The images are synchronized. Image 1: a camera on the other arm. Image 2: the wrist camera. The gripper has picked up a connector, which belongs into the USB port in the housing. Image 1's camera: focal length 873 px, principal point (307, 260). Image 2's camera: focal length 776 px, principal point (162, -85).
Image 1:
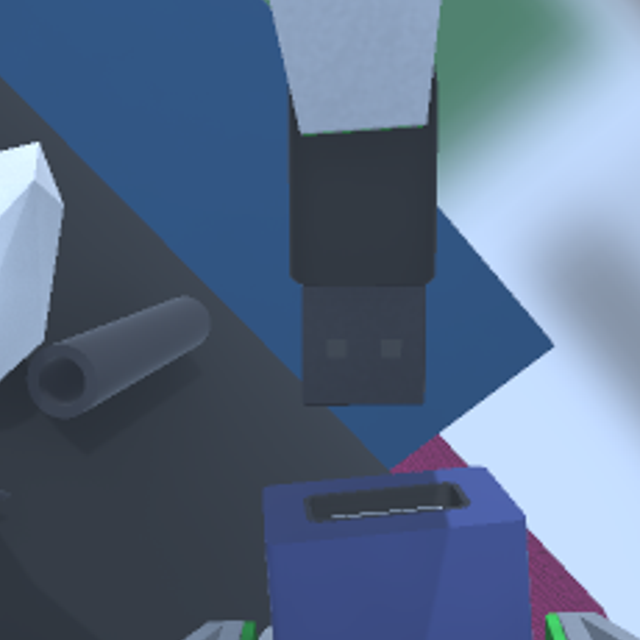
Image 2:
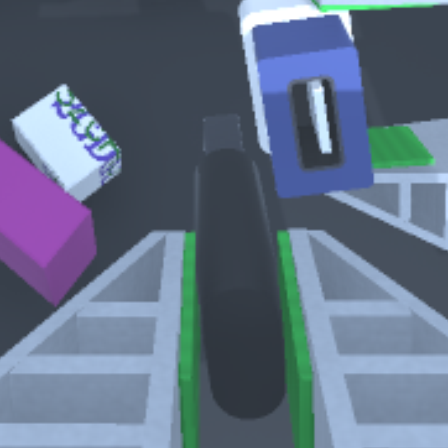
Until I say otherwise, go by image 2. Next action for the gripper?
Swing the connector's back end 4° further from the camera, pivoting on its tip. Turn it 3° anticlockwise, as seen from its back end. Shift the connector 12.7 mm to the right. Then guide it straight in.
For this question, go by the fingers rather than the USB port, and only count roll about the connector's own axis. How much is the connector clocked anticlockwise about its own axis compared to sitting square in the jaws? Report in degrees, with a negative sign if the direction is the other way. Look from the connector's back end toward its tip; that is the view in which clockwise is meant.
4
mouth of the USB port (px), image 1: (385, 501)
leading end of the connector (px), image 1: (362, 399)
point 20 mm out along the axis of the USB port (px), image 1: (369, 270)
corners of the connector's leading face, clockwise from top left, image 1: (301, 394), (418, 393), (425, 405), (302, 406)
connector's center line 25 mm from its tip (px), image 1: (363, 147)
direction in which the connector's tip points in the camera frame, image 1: [0.00, 0.99, 0.12]
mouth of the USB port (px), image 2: (316, 124)
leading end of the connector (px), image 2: (225, 157)
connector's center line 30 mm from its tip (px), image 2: (239, 304)
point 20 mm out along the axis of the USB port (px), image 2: (341, 209)
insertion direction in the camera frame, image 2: [0.05, -0.21, 0.98]
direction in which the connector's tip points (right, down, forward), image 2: [0.04, -0.14, 0.99]
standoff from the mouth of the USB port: 5.8 mm
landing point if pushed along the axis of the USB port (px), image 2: (224, 136)
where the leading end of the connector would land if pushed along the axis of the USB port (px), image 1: (365, 455)
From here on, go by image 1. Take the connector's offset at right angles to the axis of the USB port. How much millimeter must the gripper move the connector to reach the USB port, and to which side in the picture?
1.5 mm to the right
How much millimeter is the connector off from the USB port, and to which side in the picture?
1.5 mm to the left
